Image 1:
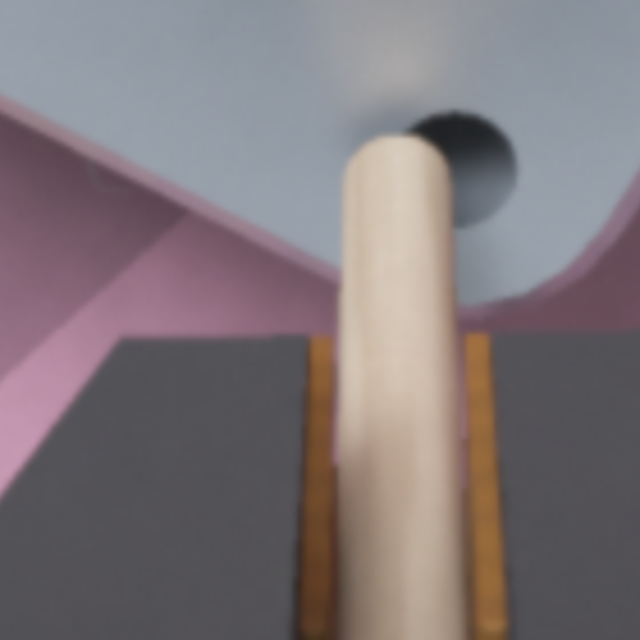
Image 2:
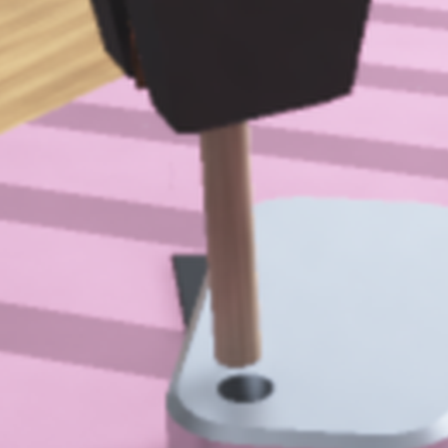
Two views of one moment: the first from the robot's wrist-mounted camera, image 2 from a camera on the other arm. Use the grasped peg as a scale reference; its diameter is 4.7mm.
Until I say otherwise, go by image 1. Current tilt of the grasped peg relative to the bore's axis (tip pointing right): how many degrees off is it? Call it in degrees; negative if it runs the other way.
-1
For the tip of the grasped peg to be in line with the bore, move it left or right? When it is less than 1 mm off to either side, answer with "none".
right
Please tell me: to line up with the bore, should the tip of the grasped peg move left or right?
right
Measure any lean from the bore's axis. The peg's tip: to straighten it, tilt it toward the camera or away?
Away, by 3°.
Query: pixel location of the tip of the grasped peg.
[397, 185]
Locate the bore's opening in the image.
[454, 169]
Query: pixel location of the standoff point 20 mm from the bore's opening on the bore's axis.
[455, 368]
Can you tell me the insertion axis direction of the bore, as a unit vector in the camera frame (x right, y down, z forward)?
[0.03, -0.42, 0.91]
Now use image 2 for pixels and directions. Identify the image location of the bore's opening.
[245, 388]
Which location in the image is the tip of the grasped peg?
[238, 355]
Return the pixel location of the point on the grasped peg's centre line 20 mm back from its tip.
[226, 175]
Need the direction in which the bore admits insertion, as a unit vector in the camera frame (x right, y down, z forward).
[0.00, 0.91, 0.41]
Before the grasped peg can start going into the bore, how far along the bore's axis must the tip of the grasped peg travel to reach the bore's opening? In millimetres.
2 mm
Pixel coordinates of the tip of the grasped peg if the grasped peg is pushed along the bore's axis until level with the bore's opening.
[238, 375]
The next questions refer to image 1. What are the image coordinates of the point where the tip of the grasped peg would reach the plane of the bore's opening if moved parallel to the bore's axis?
[398, 164]
